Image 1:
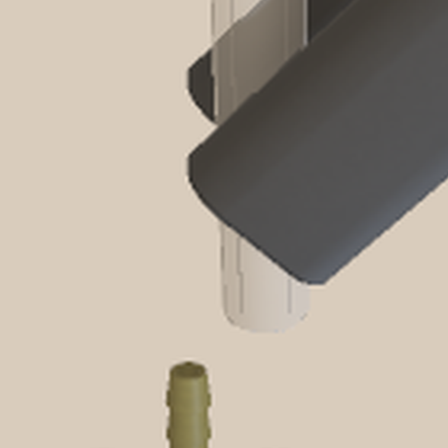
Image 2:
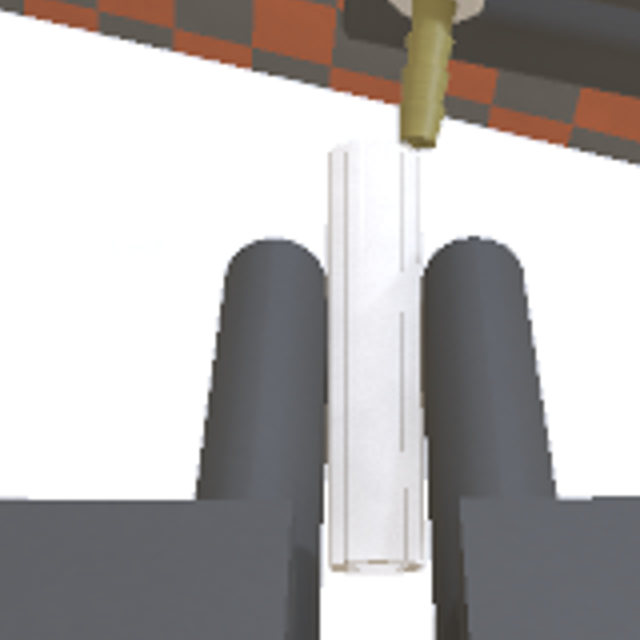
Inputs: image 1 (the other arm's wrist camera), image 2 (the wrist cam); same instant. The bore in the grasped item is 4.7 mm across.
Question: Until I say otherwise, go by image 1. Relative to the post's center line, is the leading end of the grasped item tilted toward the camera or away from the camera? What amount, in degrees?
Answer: away, 7.3 degrees
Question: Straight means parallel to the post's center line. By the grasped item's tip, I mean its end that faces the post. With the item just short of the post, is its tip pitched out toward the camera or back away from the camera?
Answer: Back away from the camera
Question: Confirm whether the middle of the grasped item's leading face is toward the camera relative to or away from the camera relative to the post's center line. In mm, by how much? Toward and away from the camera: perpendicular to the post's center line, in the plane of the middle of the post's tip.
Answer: away, 3.6 mm
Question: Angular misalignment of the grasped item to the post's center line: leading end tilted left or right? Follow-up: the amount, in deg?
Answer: right, 2.4 degrees
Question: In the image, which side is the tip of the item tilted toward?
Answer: Right
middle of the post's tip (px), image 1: (188, 370)
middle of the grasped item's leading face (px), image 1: (265, 310)
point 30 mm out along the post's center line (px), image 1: (187, 54)
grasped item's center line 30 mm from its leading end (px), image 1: (258, 8)
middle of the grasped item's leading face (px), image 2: (373, 153)
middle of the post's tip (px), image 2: (417, 143)
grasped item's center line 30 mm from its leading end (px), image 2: (375, 506)
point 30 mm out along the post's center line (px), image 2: (377, 473)
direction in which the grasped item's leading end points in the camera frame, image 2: [-0.01, -0.95, 0.32]
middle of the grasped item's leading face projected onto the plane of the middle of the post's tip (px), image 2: (379, 105)
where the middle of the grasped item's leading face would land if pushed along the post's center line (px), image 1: (264, 352)
